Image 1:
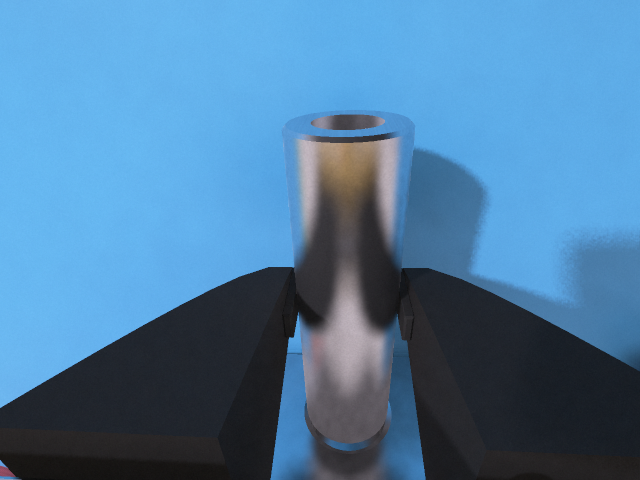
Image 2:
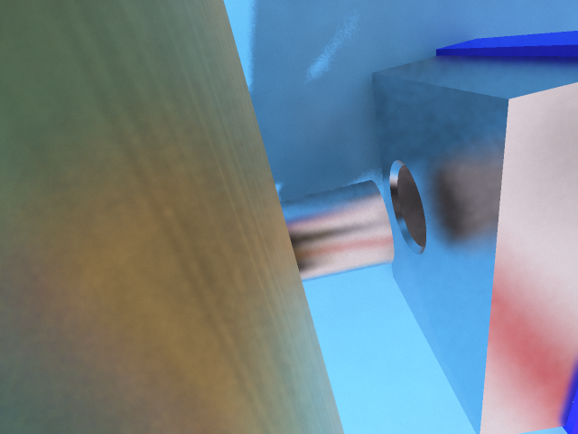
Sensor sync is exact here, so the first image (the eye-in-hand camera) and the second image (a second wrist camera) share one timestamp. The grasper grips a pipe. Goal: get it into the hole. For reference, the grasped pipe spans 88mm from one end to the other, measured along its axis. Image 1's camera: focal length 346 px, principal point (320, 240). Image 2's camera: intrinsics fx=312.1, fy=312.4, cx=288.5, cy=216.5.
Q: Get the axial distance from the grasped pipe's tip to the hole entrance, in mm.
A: 10
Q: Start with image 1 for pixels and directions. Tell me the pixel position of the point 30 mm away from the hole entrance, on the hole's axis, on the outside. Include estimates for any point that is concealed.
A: (347, 348)
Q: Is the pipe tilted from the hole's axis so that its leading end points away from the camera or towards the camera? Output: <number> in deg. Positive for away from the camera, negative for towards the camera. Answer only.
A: 0
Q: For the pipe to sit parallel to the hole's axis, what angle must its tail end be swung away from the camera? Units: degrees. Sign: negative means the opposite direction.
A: 0
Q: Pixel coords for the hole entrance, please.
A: (347, 409)
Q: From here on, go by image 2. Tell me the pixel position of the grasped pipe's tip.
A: (379, 221)
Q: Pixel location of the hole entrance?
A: (405, 207)
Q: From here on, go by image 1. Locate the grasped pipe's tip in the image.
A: (346, 403)
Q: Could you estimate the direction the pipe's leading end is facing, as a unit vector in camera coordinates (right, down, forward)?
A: [0.04, 0.86, 0.50]
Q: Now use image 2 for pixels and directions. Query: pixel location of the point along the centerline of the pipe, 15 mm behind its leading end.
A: (331, 232)
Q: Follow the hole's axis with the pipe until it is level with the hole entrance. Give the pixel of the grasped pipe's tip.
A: (411, 214)
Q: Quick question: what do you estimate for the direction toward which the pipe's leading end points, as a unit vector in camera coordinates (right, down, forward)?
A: [0.97, -0.22, -0.07]
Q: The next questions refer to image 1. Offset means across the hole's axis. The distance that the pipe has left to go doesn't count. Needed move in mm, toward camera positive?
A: -4 mm
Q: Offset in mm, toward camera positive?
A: 4 mm
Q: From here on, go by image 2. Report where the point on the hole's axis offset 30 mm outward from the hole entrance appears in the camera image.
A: (312, 228)
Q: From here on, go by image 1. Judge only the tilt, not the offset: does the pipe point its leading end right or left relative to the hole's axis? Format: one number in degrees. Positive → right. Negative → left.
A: 0
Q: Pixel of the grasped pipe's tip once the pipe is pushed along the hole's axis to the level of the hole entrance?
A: (346, 420)
